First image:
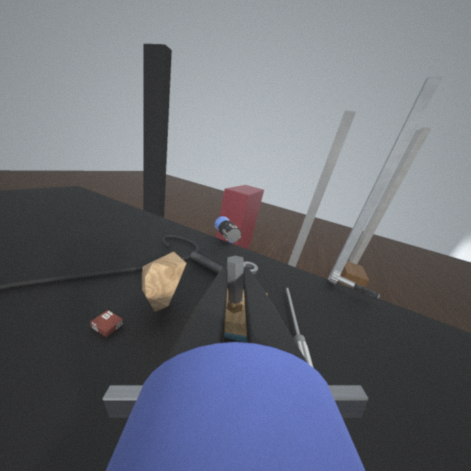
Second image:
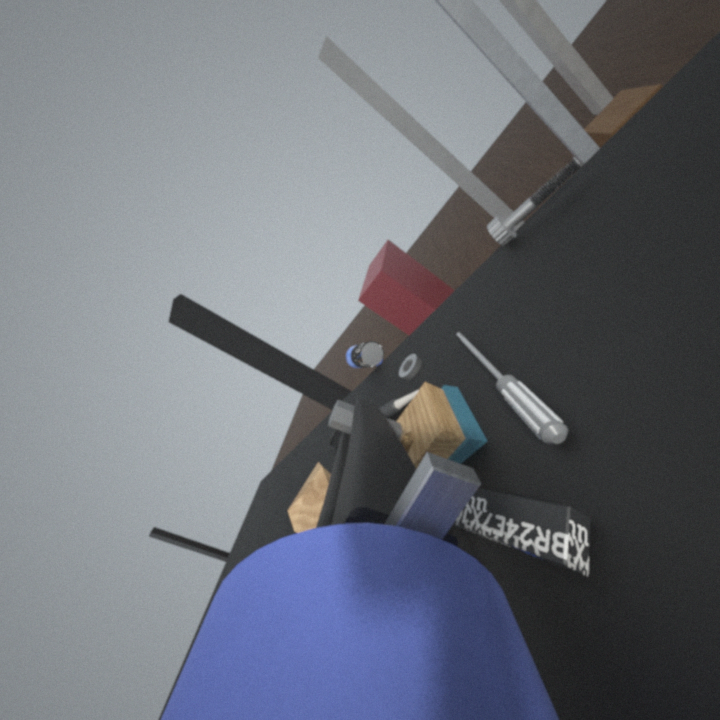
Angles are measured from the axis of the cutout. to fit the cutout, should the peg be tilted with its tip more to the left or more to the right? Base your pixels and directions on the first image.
left
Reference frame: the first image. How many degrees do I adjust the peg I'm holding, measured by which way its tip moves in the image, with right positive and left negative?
-4°
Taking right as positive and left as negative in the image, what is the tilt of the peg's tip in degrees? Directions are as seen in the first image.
4°
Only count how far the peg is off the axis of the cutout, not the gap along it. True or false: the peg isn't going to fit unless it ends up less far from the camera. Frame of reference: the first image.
True
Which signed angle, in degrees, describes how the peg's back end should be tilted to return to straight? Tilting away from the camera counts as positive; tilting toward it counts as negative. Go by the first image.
-4°
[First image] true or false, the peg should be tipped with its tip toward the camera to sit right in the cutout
false
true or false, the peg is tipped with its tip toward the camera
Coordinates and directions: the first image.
true
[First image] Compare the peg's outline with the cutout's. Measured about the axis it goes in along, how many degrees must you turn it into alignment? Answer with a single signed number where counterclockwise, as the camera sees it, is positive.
-8 degrees
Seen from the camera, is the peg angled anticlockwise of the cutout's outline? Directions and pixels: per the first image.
Yes
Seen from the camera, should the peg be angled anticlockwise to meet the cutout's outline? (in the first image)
No
